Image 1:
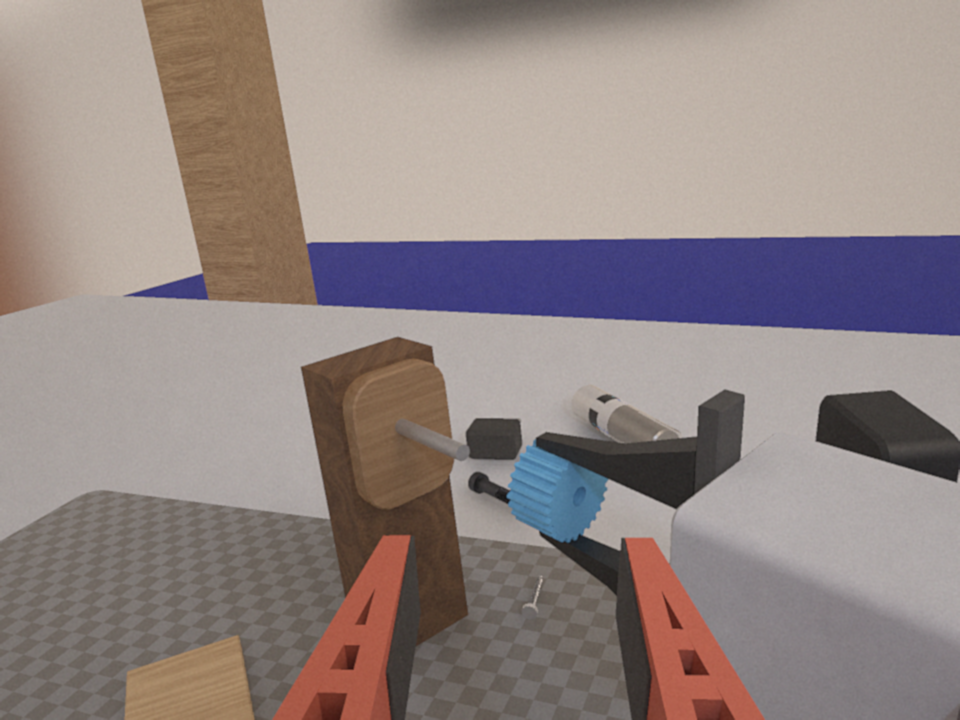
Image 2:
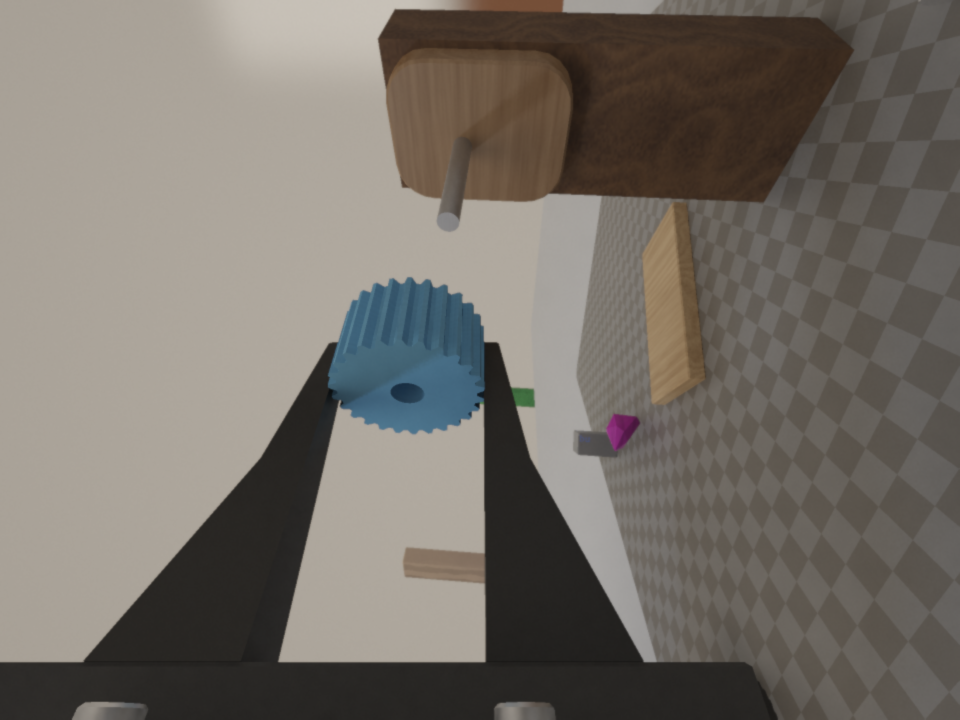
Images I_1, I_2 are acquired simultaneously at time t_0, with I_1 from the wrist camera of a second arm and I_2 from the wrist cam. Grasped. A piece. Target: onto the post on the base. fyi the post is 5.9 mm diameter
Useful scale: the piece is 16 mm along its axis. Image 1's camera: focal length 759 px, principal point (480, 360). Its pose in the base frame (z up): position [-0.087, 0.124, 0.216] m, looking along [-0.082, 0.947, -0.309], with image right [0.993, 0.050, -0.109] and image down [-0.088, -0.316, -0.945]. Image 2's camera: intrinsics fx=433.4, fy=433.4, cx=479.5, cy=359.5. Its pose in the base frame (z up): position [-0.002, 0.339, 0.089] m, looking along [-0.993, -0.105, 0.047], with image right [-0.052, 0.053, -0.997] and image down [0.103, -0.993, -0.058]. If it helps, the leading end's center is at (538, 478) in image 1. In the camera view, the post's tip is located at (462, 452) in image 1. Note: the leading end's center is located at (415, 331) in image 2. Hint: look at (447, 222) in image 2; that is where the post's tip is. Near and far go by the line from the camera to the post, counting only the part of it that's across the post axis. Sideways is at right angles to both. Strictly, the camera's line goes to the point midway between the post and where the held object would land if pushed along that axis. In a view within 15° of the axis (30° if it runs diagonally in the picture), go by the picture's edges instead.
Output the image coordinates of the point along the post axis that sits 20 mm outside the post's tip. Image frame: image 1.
(500, 469)
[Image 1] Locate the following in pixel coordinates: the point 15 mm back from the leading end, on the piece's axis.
(577, 495)
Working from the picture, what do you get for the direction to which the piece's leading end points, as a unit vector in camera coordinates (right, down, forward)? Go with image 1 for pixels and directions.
[-0.70, -0.22, 0.68]
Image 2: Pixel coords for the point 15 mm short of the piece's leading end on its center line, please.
(408, 389)
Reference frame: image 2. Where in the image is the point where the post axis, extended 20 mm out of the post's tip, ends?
(437, 275)
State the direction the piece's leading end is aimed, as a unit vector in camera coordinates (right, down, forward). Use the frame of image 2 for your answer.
[0.00, -0.75, 0.66]
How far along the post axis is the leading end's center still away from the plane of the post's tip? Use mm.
38 mm
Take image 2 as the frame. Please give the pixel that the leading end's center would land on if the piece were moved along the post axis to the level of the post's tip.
(439, 219)
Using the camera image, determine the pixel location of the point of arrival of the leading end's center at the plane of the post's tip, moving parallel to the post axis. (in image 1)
(463, 446)
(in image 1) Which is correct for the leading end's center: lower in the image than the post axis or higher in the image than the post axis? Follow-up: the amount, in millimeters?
Higher, 2 mm
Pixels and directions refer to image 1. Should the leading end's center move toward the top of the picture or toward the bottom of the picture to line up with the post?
Down
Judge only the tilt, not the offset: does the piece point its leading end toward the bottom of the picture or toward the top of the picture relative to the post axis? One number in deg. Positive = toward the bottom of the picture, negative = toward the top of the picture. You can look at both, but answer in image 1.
0
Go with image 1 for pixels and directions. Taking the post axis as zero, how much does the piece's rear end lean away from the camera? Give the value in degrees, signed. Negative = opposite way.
7
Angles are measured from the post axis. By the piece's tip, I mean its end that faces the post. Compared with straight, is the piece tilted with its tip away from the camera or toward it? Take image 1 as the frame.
It's tilted with its tip toward the camera.
